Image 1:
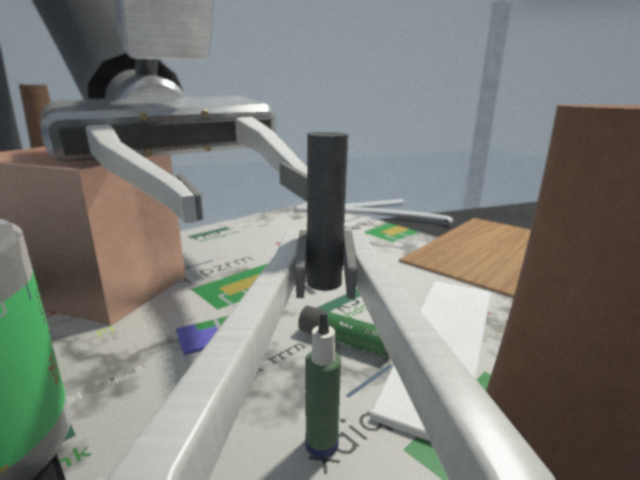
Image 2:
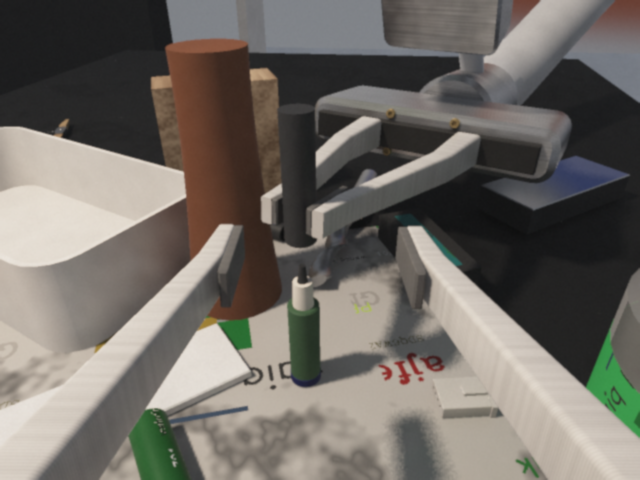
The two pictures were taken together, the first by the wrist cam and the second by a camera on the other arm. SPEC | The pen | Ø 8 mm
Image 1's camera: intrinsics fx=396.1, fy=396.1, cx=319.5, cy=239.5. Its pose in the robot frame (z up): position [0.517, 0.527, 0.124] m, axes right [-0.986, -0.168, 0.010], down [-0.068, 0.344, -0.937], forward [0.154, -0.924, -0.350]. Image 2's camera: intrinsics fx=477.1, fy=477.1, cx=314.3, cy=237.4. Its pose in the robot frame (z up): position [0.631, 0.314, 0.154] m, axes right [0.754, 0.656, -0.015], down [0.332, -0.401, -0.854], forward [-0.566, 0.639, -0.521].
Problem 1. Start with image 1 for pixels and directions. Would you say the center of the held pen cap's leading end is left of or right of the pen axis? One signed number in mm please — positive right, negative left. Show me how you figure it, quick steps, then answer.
Lower end at [324, 283], pen at [323, 312]
Gap along the axis ≈ 10.7 mm
Pushed straight on, it lands at [323, 312]
Its miss has a component of 0.0 px right
Scale that way ≈ 3.09 px/mm
Offset = 0.0 / 3.09 = 0.0 mm
Answer: 0.0
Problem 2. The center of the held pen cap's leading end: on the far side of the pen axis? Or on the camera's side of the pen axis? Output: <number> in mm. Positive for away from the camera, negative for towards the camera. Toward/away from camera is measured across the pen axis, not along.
0.0
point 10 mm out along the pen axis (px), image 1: [324, 285]
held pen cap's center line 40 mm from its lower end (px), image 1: [327, 154]
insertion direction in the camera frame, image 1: [-0.01, 0.94, 0.35]
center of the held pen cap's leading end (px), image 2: [301, 240]
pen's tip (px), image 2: [301, 265]
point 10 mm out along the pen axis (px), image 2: [301, 241]
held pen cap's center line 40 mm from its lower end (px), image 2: [296, 127]
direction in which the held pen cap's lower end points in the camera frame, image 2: [0.02, 0.86, 0.51]
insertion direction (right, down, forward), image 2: [0.02, 0.85, 0.52]
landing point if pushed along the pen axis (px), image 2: [301, 265]
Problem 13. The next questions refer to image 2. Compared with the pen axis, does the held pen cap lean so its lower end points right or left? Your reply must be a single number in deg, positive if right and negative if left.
0
